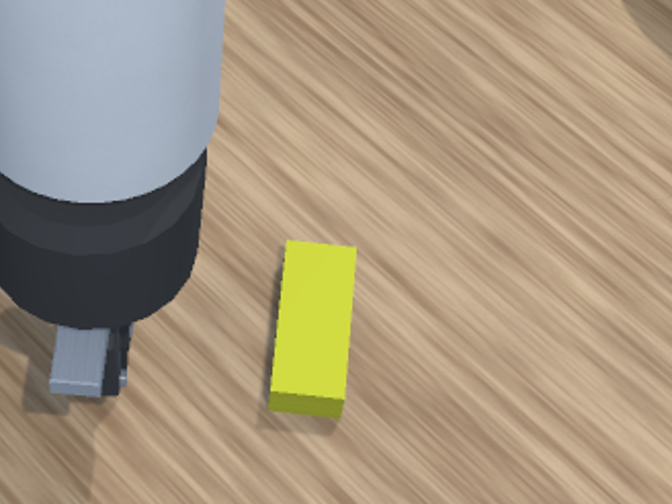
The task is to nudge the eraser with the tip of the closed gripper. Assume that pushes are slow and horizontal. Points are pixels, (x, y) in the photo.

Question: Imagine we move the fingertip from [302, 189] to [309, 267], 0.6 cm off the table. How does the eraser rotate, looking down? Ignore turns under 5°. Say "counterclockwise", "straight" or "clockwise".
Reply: straight
